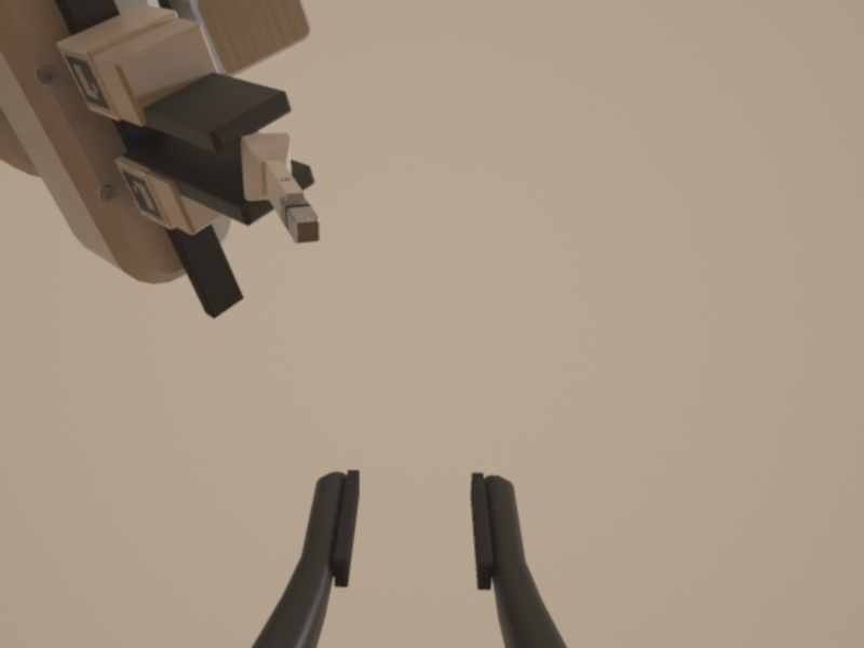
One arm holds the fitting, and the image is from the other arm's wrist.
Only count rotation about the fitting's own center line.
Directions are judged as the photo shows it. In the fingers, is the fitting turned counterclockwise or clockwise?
clockwise
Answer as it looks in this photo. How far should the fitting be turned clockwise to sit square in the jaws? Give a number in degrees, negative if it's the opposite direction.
-17
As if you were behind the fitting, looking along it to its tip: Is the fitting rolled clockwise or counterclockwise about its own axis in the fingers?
counterclockwise
